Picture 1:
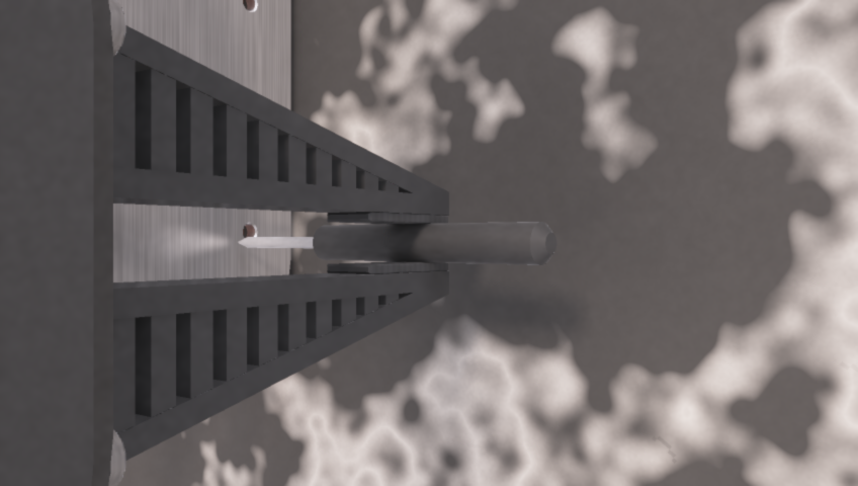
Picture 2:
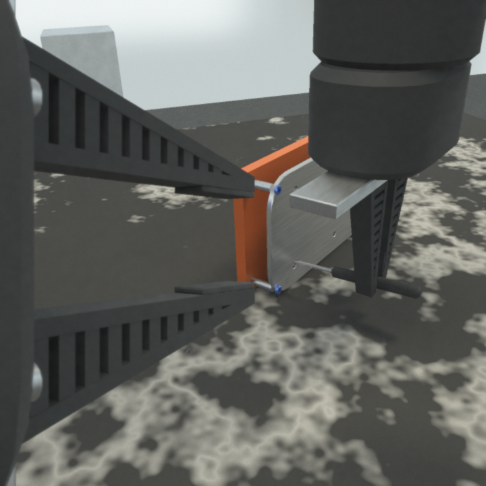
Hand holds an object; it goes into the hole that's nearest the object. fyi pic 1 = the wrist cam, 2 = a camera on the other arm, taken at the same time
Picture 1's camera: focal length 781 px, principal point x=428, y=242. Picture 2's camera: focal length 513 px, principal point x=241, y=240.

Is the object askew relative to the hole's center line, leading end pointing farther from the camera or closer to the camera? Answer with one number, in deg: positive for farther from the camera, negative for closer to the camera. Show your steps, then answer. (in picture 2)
Leading end at x=294, y=261
50 mm back along its center line: x=374, y=281
If it were straight, that would be at x=374, y=288
The difference has a component of 1.5 px closer to the camera
At about 0.61 px/mm, that's 1.5 / 0.61 = 2.5 mm
Its back end leans asin(2.5 / 50) = 3° that way, so its leading end points farther from the camera
Final answer: 3
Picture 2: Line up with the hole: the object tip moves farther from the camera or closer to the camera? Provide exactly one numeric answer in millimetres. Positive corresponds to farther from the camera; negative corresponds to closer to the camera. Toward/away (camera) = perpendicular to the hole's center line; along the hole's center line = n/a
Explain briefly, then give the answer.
Picture 2: leading end at x=294, y=261, hole at x=294, y=265
Picture 1: leading end at x=238, y=242, hole at x=249, y=232
Let g be the gap along the axis, d the offset away from picture 2's camera, and s the offset downward in picture 2
s ≈ -2.2 mm
In picture 2 it looks -0.7 mm out along the axis: 0.89 g + 0.45 d = -0.7
In picture 1 it looks 2.1 mm across the axis (down is positive): -0.81 d + 0.59 s = 2.1
Solving: g = 1.3 mm, d = -4.2 mm
Final answer: 4.2
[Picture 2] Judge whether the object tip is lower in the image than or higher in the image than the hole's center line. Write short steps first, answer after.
Leading end at x=294, y=261, hole at x=294, y=265
Gap along the axis ≈ 1.4 mm
Pushed straight in, it lands at x=292, y=260
Its miss has a component of 3.8 px up in the image
Scale that way ≈ 1.69 px/mm
Offset = 3.8 / 1.69 = 2.2 mm
Final answer: Higher
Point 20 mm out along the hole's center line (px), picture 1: x=319, y=231
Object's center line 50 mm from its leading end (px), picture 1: x=422, y=243
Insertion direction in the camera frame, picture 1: [-0.82, 0.00, 0.58]
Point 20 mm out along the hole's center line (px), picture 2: x=324, y=275
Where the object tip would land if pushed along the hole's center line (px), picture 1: x=234, y=242
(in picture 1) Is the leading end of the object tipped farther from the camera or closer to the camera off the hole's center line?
Farther
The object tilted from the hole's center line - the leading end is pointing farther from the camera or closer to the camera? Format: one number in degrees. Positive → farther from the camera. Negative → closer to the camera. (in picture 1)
5
